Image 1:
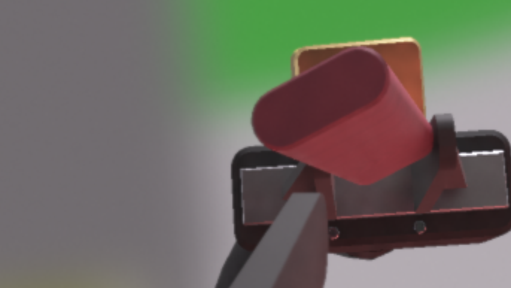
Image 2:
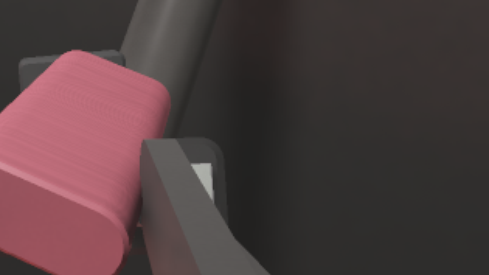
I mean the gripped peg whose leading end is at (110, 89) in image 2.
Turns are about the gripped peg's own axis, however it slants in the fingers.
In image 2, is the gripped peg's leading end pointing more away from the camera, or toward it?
away

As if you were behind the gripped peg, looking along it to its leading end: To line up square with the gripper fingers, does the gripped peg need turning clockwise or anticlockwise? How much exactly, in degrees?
anticlockwise, 22°

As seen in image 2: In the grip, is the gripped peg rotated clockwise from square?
yes
